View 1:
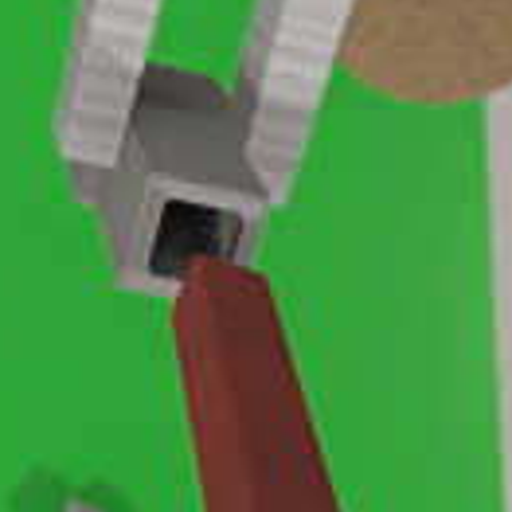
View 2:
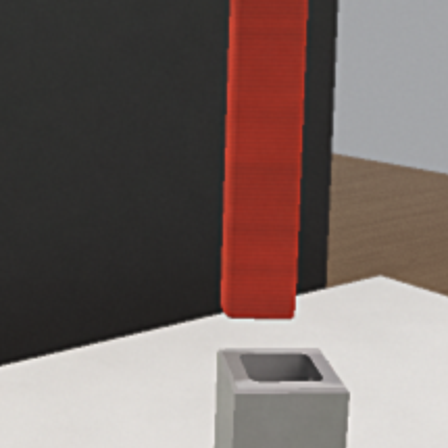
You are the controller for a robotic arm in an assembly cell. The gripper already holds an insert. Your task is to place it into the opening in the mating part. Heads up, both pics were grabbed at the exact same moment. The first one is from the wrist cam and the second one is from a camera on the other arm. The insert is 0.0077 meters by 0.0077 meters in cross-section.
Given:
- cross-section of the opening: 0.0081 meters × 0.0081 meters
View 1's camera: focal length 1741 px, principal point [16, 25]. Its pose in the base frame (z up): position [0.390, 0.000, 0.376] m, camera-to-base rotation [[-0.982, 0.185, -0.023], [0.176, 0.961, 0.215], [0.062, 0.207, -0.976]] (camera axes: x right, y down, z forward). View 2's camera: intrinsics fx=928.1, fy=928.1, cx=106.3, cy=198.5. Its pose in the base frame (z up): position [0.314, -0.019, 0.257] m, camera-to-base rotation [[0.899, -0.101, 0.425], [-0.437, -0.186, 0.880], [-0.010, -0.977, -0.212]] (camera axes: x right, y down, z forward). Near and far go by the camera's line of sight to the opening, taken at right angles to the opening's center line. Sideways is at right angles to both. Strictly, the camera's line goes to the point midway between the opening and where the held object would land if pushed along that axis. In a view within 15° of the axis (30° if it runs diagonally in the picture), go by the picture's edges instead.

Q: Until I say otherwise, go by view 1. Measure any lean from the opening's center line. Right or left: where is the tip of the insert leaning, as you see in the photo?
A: right
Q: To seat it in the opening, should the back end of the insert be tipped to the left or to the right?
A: right
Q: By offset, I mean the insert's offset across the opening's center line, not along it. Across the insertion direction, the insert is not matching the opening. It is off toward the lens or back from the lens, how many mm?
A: Back from the lens, 3.8 mm.
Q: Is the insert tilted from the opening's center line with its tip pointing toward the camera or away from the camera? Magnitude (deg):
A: Toward, 4.7°
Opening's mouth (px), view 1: [195, 244]
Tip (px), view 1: [218, 297]
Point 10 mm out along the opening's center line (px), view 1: [211, 279]
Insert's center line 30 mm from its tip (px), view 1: [261, 472]
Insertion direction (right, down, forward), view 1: [-0.05, -0.20, 0.98]
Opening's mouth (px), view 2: [280, 367]
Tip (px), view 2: [256, 312]
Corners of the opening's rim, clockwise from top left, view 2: [237, 353], [307, 353], [325, 381], [250, 382]
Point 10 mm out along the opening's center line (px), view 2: [284, 280]
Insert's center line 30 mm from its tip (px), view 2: [266, 43]
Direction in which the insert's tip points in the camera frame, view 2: [-0.02, 1.00, 0.10]
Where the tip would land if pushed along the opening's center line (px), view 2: [254, 357]
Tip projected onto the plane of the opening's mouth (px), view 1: [209, 277]
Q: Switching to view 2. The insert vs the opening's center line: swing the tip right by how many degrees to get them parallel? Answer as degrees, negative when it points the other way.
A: -0.5
